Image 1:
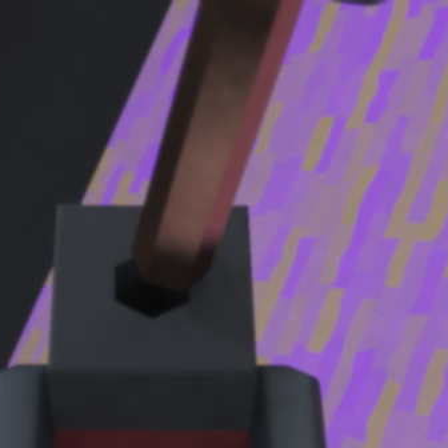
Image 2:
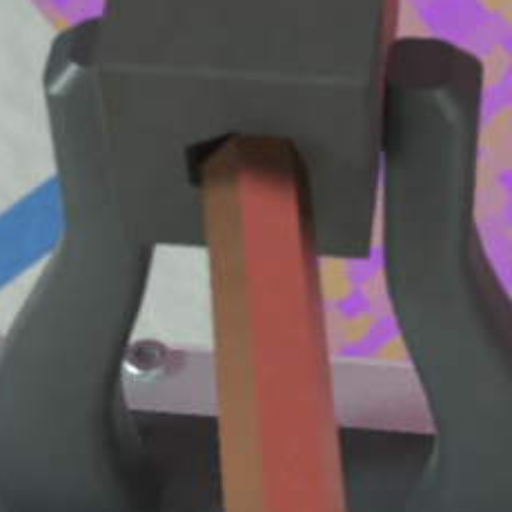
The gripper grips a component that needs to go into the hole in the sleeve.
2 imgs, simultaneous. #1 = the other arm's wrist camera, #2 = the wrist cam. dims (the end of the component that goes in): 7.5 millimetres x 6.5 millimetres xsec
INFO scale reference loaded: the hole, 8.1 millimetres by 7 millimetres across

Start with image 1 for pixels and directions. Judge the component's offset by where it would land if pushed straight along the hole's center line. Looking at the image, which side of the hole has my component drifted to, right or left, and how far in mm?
Right, 1 mm

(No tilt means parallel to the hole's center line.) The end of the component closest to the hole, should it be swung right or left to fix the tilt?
It should be swung right.

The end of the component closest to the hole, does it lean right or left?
It leans left.

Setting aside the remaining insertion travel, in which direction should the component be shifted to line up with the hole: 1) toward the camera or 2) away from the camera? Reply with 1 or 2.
1

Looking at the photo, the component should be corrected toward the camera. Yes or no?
Yes

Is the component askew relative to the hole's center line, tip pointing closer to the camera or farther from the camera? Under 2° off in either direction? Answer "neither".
Closer

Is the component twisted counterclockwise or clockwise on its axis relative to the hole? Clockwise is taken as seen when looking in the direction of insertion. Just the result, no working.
Counterclockwise

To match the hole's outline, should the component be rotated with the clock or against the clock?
with

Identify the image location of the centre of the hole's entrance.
(152, 283)

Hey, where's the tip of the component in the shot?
(168, 264)

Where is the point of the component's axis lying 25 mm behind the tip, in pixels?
(234, 53)

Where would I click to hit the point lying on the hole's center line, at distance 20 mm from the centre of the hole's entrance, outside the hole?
(153, 131)

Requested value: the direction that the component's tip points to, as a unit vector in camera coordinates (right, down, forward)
[-0.19, 0.62, 0.76]

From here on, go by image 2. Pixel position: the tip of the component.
(255, 164)

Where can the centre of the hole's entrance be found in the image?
(236, 169)

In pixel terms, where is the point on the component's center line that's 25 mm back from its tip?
(280, 459)

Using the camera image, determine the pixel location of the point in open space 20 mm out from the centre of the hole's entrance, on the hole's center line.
(195, 409)

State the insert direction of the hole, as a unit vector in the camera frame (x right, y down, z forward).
[0.12, -0.84, 0.53]

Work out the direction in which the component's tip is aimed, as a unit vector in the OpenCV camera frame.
[-0.07, -0.80, 0.60]

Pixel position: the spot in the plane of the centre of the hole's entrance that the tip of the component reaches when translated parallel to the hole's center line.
(256, 155)

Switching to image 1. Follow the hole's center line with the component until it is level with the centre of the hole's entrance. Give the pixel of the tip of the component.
(168, 269)

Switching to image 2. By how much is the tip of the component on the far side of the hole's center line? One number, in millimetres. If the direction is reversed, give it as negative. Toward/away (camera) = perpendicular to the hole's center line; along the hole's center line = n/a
-2

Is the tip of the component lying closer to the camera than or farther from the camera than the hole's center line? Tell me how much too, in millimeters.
Closer, 2 mm

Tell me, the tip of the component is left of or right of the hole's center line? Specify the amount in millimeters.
Right, 1 mm
